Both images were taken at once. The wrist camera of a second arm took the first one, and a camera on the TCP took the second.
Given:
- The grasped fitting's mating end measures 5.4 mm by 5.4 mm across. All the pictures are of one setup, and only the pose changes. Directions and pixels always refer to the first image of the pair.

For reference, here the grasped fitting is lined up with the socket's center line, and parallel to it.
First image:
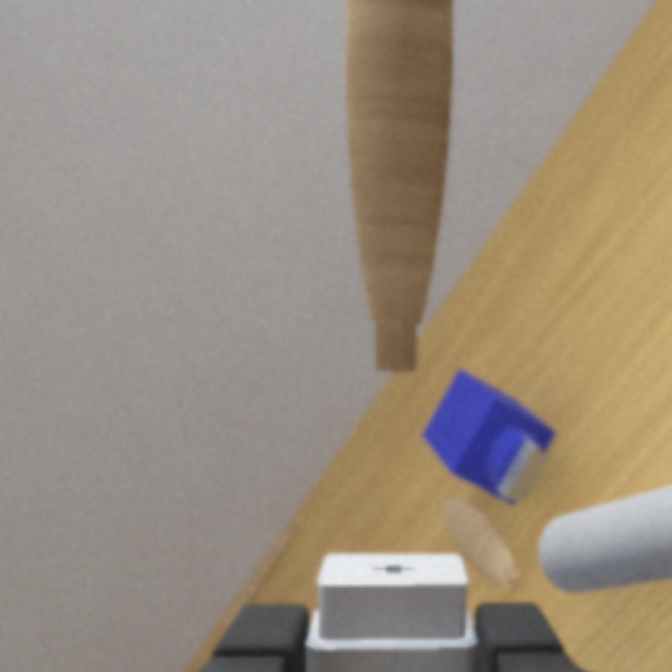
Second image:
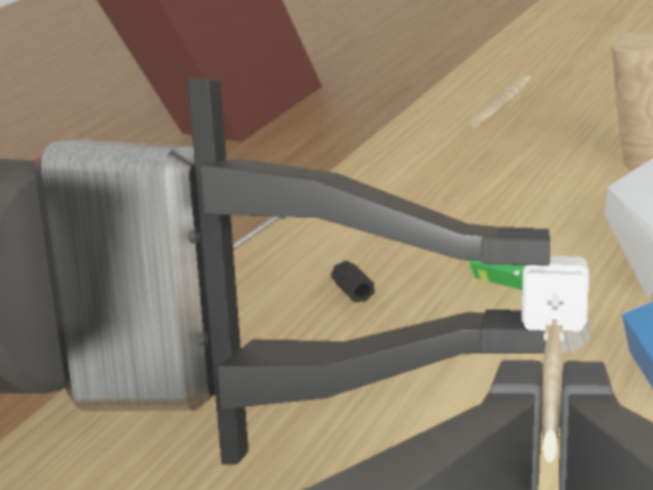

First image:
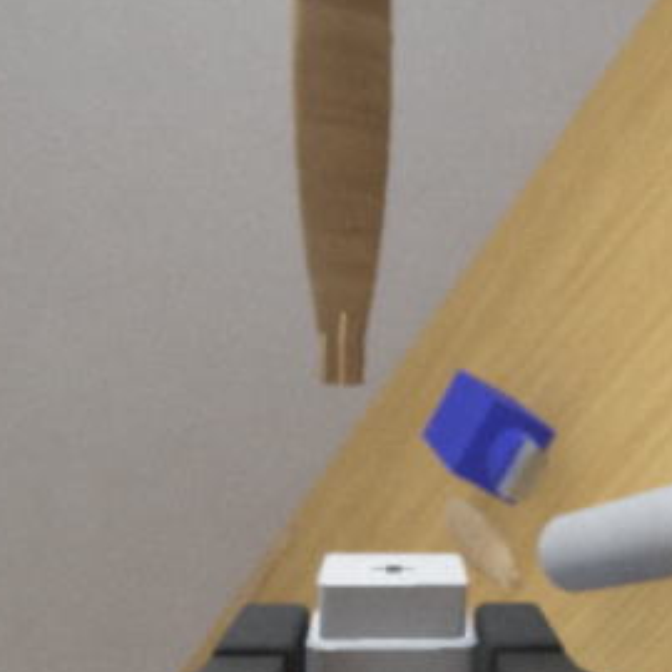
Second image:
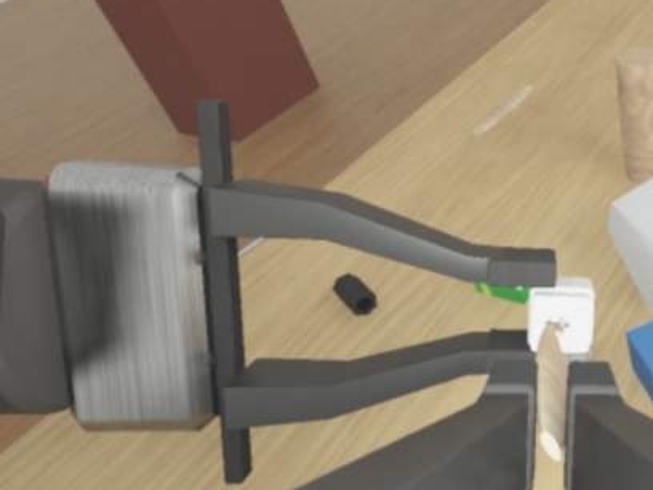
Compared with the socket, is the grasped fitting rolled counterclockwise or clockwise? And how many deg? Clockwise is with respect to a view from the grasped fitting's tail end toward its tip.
29° counterclockwise
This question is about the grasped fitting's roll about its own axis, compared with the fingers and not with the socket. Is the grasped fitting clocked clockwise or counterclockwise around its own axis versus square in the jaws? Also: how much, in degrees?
29° counterclockwise
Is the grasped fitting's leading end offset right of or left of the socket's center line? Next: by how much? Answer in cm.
0.71 cm left
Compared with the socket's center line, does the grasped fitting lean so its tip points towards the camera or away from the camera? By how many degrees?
0°
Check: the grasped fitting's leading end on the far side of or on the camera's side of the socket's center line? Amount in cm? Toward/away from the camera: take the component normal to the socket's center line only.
0.28 cm to the camera's side
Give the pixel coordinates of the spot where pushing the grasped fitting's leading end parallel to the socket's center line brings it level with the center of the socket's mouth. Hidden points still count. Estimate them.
(341, 573)

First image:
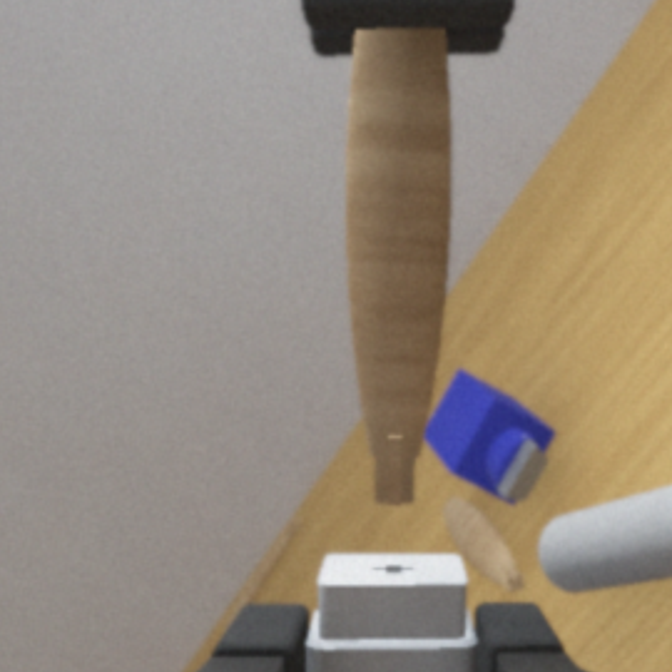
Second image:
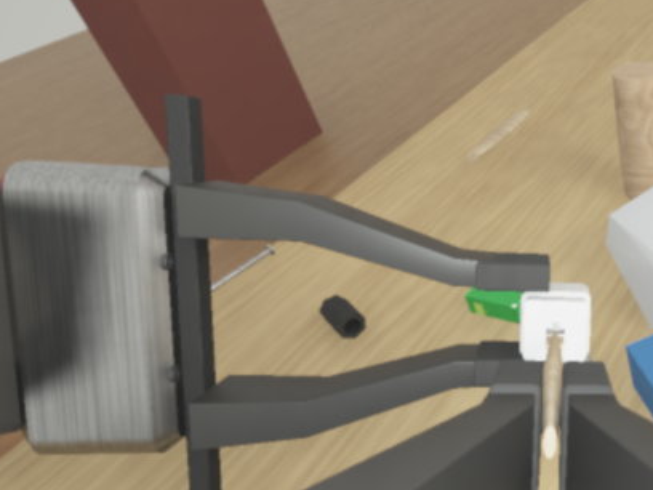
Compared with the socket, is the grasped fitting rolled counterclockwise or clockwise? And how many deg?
0°
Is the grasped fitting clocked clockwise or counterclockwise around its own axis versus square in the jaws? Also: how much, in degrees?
0°
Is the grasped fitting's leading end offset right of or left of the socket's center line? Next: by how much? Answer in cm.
0.00 cm
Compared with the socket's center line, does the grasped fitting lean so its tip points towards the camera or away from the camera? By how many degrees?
0°
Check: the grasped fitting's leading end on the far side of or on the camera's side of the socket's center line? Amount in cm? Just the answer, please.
0.00 cm
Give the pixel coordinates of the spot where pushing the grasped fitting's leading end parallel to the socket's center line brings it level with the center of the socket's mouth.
(393, 568)

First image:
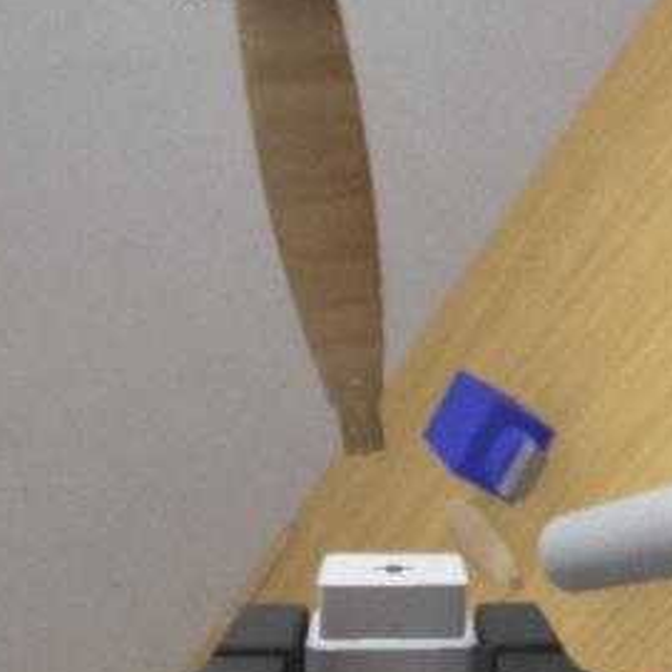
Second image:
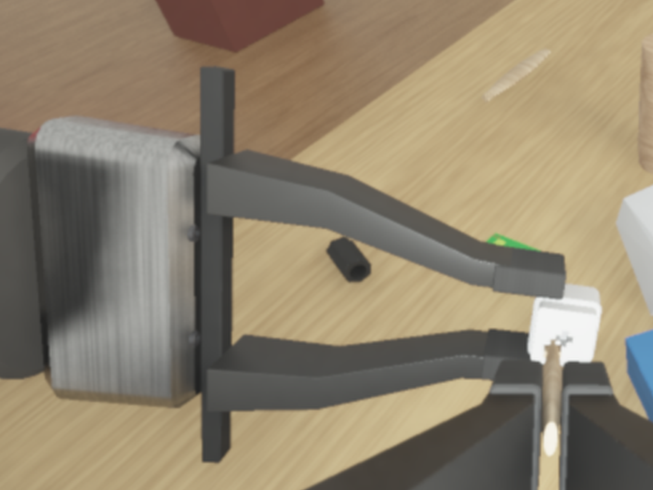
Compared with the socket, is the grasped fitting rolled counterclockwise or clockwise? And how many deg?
5° counterclockwise
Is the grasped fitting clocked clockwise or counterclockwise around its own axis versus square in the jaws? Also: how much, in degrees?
2° clockwise
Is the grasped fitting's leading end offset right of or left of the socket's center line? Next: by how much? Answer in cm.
0.39 cm left
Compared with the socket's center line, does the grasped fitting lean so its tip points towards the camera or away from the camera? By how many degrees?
0°
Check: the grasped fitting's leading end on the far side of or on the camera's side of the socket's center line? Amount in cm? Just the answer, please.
0.40 cm to the camera's side
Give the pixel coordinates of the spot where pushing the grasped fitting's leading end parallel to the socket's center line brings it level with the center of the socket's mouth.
(364, 575)

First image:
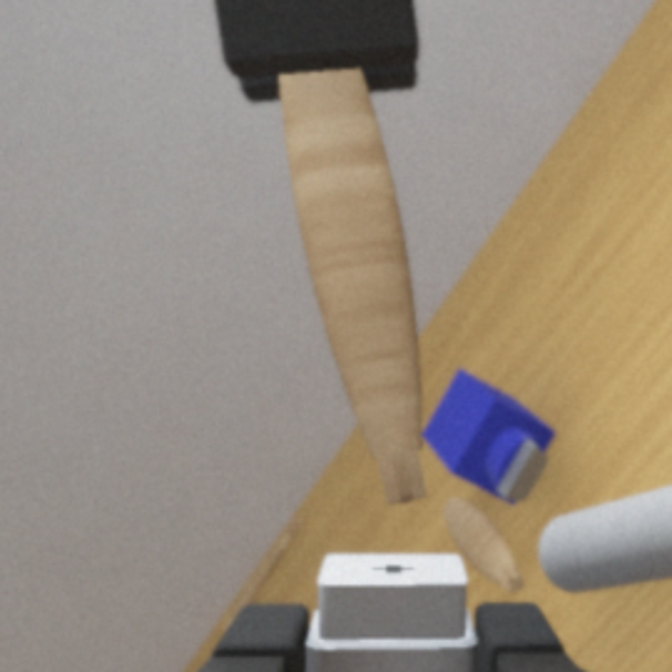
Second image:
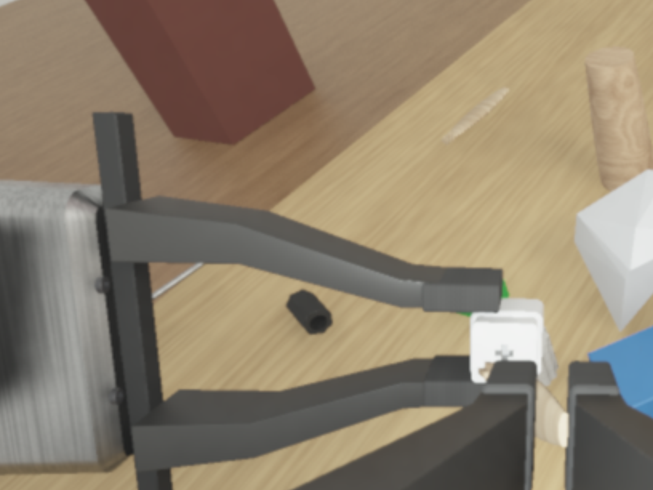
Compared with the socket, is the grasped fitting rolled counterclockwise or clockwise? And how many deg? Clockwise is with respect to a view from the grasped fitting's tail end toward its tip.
0°
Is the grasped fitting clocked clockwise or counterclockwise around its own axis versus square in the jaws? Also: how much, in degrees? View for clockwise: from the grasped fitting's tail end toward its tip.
1° counterclockwise
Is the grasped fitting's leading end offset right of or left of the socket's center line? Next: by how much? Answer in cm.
0.17 cm right
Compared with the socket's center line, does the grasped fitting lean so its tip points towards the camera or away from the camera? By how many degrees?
17° towards
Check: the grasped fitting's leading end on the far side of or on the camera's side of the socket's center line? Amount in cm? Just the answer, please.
0.42 cm to the camera's side
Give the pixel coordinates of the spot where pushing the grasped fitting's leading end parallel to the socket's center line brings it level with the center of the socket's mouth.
(406, 575)

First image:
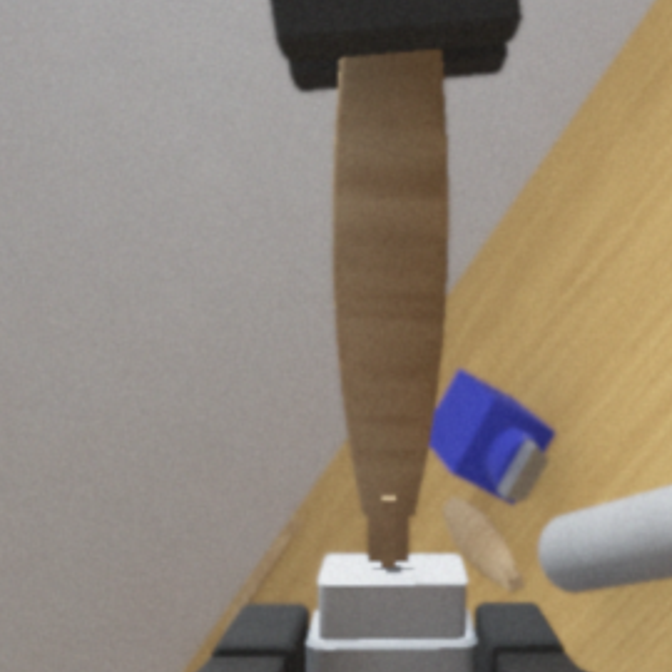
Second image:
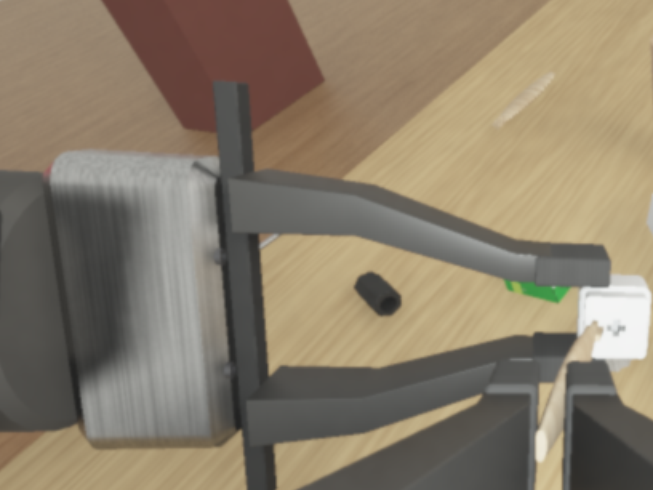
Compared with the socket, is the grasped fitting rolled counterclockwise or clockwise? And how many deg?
0°
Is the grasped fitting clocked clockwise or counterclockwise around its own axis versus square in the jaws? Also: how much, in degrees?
0°
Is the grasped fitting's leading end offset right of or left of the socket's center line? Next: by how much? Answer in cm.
0.07 cm left
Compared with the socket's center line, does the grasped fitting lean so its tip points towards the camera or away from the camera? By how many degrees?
11° away
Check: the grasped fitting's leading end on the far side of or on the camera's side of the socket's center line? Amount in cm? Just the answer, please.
0.66 cm to the camera's side
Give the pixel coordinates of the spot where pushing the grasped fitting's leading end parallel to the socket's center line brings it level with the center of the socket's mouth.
(388, 579)
